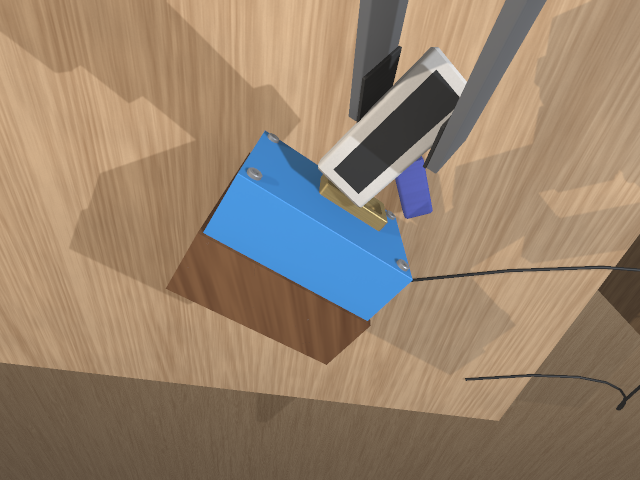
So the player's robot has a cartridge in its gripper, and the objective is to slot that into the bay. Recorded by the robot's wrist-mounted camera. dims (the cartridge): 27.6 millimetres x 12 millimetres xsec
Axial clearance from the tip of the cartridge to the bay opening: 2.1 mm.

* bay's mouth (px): (357, 194)
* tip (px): (339, 184)
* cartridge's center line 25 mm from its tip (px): (380, 146)
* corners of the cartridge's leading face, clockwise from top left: (321, 161), (359, 199), (358, 207), (317, 168)
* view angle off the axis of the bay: 71°
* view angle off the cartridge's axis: 72°
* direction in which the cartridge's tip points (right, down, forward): [-0.68, 0.59, 0.44]
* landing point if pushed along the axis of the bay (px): (336, 188)

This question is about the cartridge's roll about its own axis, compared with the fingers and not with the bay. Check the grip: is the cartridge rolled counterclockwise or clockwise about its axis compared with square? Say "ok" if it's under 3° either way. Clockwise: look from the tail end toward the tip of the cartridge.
counterclockwise

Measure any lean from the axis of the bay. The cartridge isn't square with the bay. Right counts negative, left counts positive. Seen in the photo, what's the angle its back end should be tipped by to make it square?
9°

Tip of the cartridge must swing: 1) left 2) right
2

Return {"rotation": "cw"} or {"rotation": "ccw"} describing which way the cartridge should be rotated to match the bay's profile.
{"rotation": "ccw"}

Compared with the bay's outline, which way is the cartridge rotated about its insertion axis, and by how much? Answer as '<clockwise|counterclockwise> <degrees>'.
clockwise 7

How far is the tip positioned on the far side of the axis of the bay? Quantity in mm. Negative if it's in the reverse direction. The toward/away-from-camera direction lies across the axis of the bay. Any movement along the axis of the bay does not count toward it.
-12

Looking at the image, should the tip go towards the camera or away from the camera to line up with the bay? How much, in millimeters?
away, 12 mm
